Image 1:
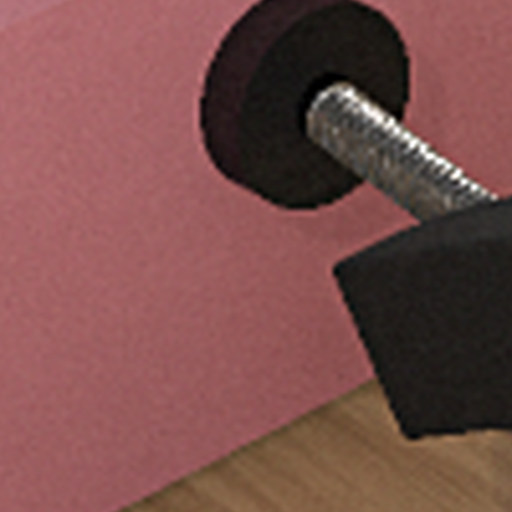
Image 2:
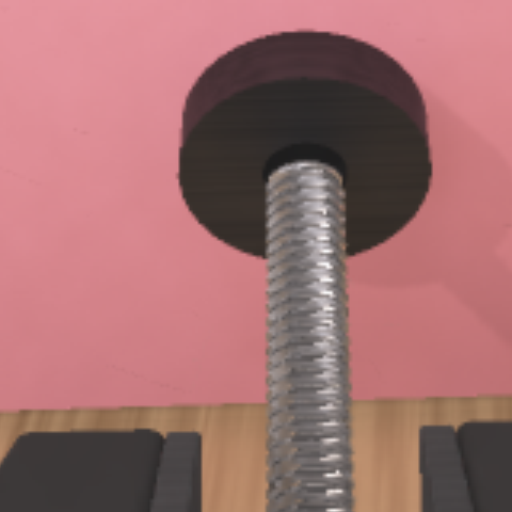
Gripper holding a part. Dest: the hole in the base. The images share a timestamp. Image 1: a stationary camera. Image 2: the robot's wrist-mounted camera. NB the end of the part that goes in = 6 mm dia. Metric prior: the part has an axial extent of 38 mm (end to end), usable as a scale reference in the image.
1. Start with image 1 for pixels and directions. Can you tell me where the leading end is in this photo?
(330, 110)
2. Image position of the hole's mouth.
(325, 107)
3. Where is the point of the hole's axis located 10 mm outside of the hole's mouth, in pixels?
(397, 146)
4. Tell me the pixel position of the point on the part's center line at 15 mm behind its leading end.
(440, 196)
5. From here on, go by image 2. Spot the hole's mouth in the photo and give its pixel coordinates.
(305, 174)
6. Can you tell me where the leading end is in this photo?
(305, 181)
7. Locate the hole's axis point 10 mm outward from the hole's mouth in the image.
(306, 276)
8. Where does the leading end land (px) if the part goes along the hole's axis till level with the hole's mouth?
(305, 174)
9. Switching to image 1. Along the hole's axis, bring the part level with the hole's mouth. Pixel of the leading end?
(325, 107)
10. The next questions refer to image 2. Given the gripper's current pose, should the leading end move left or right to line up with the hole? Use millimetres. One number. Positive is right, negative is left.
0.0
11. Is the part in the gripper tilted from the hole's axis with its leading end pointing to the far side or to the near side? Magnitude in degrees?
Near side, 11.1°
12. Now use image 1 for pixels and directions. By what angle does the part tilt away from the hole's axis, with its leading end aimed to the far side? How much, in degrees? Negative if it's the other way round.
-7.8
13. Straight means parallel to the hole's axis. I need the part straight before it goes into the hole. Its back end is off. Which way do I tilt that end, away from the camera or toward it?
Toward the camera.
